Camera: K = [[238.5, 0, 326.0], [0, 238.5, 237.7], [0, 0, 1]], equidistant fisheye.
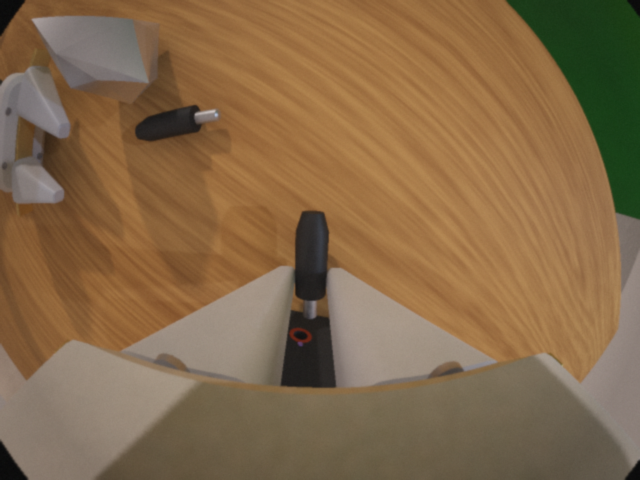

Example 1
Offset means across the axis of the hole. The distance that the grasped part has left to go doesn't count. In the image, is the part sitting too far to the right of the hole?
Yes
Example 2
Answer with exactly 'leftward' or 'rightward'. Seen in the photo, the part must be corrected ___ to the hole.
leftward
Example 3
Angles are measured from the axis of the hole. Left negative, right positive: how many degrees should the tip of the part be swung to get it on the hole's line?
-12°
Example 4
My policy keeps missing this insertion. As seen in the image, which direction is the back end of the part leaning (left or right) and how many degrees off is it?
Left, 12 degrees
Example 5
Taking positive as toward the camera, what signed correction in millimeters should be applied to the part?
+3.8 mm
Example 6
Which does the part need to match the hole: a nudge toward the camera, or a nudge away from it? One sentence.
It needs a nudge toward the camera.
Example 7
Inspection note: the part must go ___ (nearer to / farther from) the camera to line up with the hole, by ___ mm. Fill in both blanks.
Nearer to, 3.8 mm
